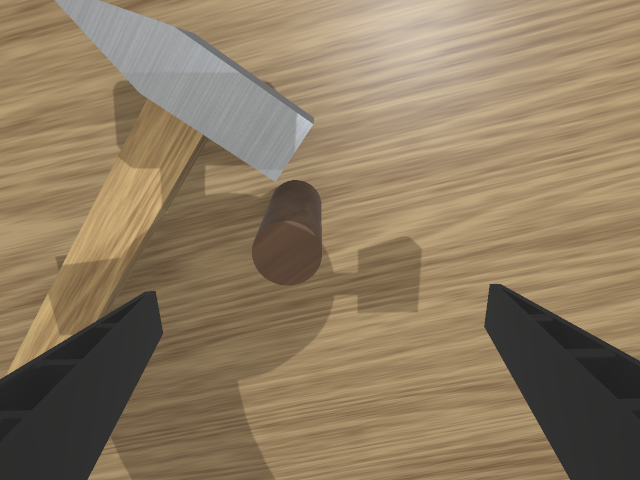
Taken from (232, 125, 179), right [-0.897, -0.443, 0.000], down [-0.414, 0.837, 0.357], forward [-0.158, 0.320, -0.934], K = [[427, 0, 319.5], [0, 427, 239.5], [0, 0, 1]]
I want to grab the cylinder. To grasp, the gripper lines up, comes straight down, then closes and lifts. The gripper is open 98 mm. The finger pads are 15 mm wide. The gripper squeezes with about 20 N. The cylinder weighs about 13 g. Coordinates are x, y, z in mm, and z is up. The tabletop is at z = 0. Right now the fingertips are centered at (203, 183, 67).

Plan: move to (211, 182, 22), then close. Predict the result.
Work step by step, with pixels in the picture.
Open fingertips: (178, 244) and (427, 238)
Their height above the table: 22 mm
Way in: clear.
The fingers overlap it by 33 mm from their tips.
Width at the pads: 21 mm
Once gripped, the pads press on it head-on.
Weight: about 13 g
Center of mass: (292, 225), 7 mm horizontally from the middle of where it's gripped
The pads can hold that.
Answer: It's held firmly, and lifts cleanly.
